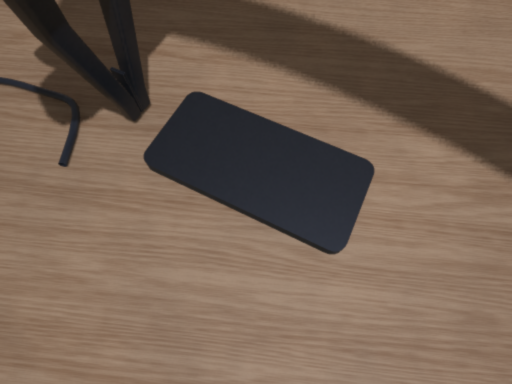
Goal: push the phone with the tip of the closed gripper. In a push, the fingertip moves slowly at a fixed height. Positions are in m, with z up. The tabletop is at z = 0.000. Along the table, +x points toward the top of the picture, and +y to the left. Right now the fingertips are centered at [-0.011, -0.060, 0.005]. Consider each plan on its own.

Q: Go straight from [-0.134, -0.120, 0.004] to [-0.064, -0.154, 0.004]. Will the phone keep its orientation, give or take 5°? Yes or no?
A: Yes

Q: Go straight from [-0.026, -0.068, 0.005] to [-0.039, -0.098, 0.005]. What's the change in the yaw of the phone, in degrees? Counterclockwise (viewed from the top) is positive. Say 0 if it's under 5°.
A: 0

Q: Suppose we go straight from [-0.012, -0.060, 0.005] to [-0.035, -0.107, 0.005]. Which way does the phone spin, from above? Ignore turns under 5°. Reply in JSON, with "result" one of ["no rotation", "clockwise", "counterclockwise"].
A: {"result": "no rotation"}

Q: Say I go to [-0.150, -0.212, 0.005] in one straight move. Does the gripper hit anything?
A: Yes.

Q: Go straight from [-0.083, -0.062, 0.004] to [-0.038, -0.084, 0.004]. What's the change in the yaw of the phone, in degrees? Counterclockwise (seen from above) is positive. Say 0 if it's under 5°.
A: -18

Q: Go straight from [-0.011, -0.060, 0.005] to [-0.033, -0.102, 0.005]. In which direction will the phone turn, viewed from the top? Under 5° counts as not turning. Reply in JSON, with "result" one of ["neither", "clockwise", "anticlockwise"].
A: {"result": "neither"}

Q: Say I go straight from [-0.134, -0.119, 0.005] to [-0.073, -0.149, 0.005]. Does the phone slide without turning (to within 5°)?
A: Yes.

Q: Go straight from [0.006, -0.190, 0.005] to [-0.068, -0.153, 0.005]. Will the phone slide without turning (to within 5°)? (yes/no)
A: yes

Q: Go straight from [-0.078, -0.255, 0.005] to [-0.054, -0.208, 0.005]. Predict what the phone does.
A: It slides, and turns counterclockwise by about 5° (seen from above).

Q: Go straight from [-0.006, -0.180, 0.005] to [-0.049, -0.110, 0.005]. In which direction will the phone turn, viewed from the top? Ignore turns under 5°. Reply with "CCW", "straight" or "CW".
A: CCW

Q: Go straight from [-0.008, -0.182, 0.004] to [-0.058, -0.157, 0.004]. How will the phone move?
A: It slides along with almost no turn.
